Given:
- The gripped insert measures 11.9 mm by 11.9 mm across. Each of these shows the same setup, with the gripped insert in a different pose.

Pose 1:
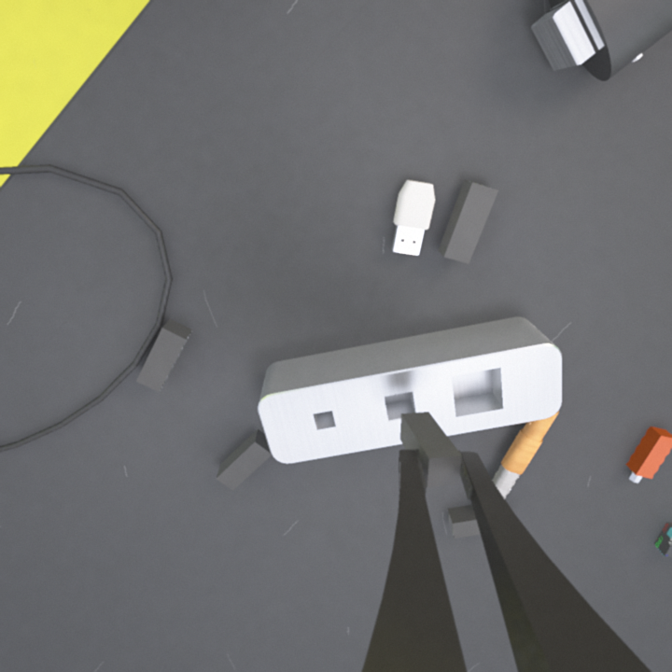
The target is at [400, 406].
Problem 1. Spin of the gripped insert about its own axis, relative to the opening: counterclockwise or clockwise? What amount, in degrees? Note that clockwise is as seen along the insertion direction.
Clockwise, 11 degrees

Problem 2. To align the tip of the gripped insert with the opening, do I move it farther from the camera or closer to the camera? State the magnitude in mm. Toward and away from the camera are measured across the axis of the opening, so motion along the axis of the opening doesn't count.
Farther, 2.5 mm

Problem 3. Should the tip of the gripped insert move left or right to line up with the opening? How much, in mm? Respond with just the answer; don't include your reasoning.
Left, 3.4 mm

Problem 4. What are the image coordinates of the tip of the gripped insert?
[414, 425]

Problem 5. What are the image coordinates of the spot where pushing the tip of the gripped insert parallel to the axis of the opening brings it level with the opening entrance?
[406, 400]

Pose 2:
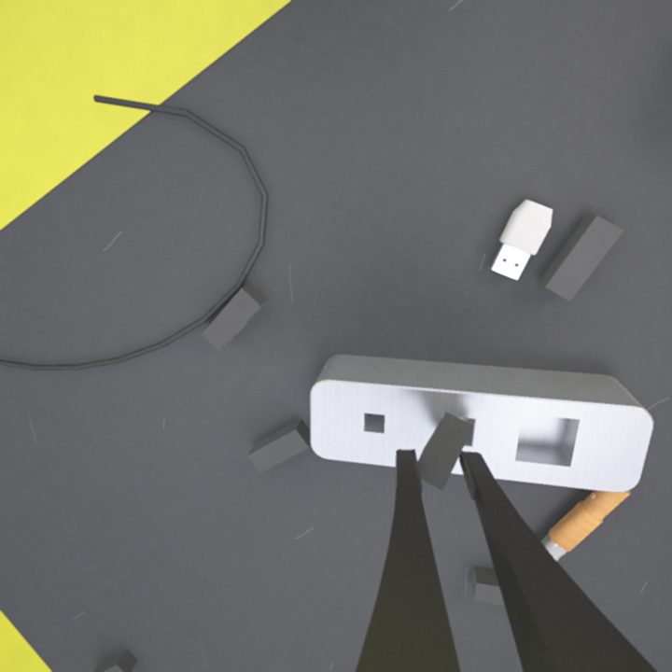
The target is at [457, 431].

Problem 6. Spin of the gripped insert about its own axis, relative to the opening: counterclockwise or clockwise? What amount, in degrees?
Clockwise, 16 degrees

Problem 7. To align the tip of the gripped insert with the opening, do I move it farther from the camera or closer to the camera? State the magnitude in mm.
Farther, 3.5 mm

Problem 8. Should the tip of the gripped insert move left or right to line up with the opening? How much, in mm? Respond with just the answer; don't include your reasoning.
Right, 1.3 mm

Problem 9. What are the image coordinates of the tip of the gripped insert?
[454, 430]

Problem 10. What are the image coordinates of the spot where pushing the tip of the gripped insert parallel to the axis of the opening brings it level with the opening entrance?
[453, 424]

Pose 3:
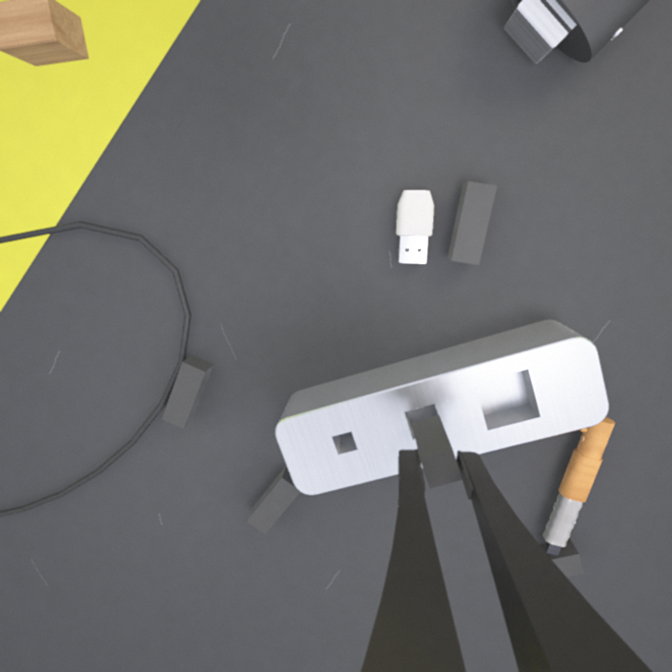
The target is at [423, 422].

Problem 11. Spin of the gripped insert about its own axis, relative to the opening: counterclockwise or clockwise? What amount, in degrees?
Counterclockwise, 1 degree

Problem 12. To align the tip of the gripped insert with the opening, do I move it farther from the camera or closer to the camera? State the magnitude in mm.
Closer, 2.8 mm

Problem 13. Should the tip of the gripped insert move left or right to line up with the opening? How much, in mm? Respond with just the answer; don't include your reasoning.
Left, 1.4 mm

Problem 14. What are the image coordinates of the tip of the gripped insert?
[429, 431]

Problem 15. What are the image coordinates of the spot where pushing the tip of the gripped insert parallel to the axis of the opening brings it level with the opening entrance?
[428, 427]

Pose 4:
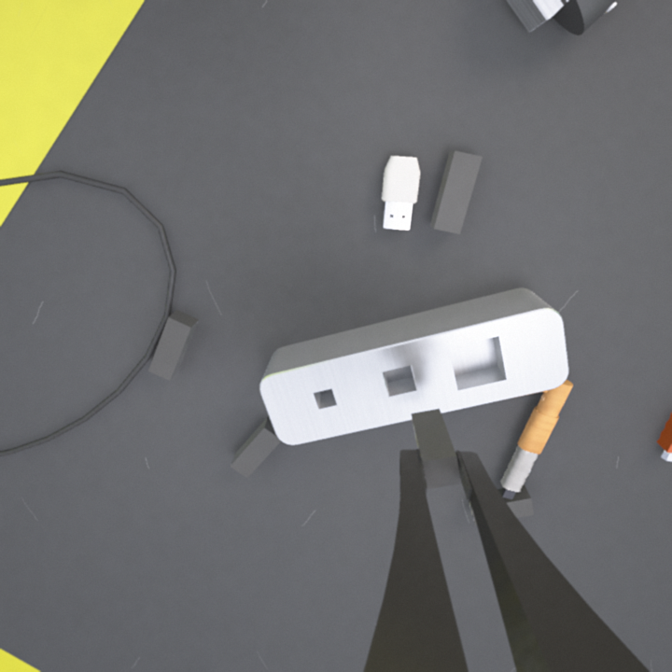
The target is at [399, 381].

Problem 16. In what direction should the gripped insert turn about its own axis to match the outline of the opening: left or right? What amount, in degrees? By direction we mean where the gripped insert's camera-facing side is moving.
Left, 3 degrees

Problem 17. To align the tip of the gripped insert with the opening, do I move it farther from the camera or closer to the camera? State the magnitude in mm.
Closer, 9.8 mm

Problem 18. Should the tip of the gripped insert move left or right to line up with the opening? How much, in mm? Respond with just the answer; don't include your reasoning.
Left, 7.7 mm

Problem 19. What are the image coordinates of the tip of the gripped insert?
[427, 423]

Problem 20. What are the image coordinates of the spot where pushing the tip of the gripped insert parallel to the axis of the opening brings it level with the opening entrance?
[420, 397]

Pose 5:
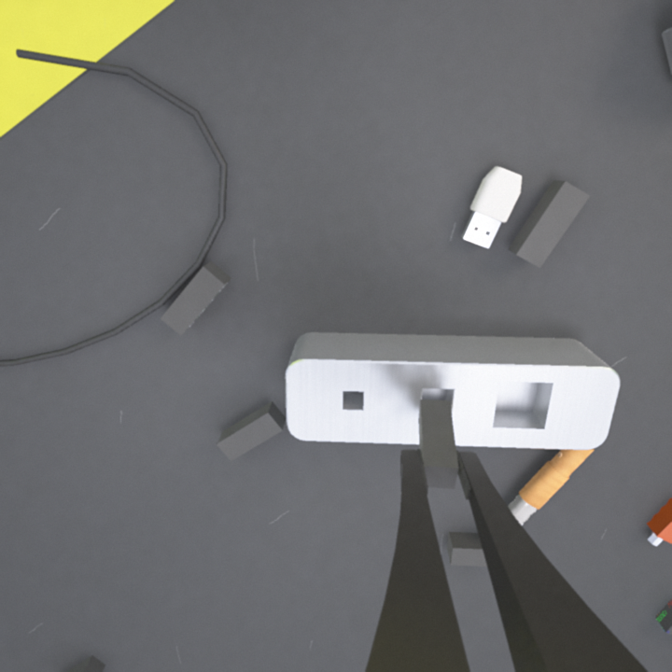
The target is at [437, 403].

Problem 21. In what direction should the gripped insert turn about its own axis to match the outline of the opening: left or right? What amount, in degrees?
Right, 1 degree

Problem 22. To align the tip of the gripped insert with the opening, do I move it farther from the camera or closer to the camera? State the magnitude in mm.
Farther, 0.9 mm

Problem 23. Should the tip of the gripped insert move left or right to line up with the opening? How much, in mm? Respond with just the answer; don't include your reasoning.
Right, 2.2 mm

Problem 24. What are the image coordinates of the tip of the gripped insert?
[433, 410]

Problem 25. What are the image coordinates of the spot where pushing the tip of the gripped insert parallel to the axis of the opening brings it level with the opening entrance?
[431, 402]

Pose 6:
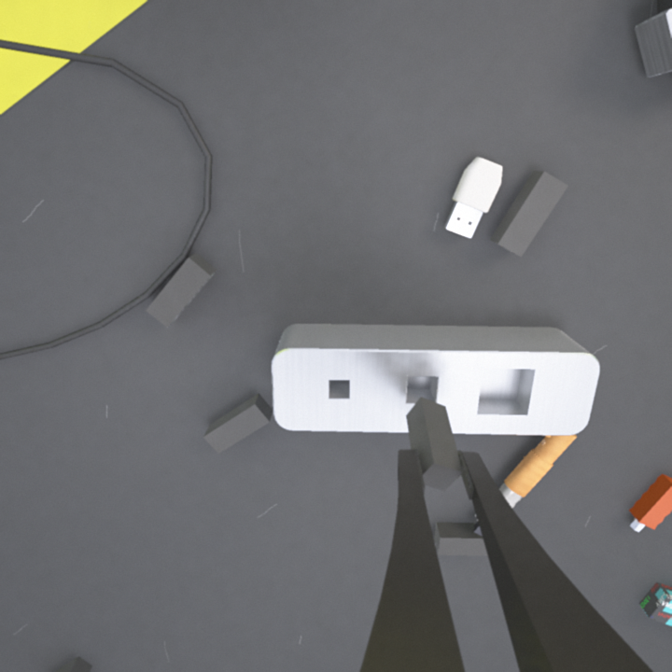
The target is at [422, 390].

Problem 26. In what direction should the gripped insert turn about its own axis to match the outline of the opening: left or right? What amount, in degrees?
Left, 25 degrees

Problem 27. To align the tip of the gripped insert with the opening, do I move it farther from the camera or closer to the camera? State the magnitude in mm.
Closer, 3.8 mm

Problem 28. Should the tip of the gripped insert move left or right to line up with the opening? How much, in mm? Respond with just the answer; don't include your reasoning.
Right, 1.3 mm

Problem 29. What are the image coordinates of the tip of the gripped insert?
[425, 410]

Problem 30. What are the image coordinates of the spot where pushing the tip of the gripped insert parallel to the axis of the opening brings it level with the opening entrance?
[421, 399]

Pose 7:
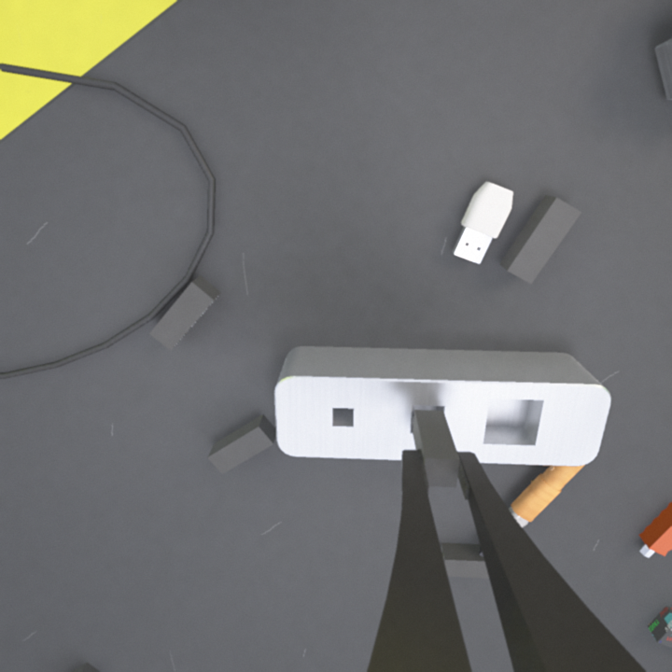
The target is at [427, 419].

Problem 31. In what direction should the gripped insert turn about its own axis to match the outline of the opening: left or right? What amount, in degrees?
0 degrees

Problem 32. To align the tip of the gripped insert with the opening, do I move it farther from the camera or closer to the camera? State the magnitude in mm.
0.0 mm

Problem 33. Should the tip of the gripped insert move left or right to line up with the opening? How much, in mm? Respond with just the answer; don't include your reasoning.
0.0 mm

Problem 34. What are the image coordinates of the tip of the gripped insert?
[428, 422]

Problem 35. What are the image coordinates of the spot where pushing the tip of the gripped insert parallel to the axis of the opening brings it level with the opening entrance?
[427, 419]

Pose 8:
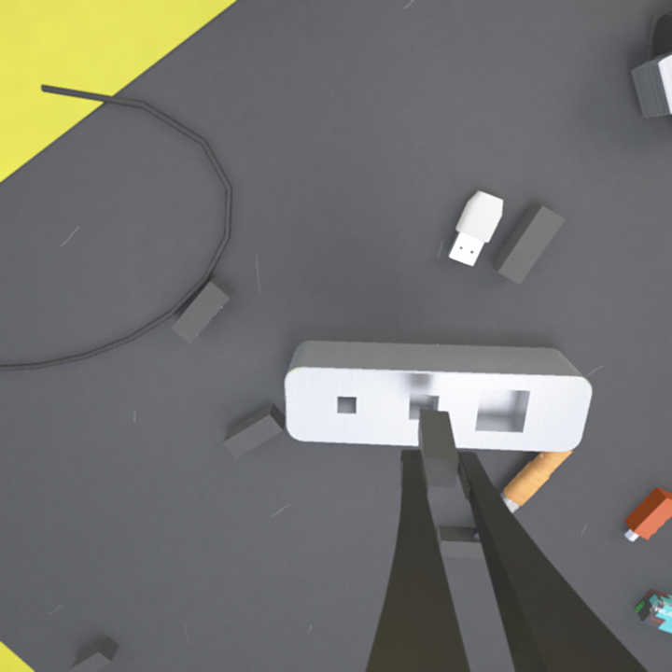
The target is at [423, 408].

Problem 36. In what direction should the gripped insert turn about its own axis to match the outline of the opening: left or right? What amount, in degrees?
0 degrees

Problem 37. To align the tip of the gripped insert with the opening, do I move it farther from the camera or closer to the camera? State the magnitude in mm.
Farther, 4.6 mm

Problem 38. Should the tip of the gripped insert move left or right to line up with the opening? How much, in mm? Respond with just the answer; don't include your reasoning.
Left, 2.4 mm

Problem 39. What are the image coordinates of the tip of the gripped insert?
[432, 422]

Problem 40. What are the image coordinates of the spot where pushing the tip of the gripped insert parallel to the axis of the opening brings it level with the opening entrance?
[427, 398]
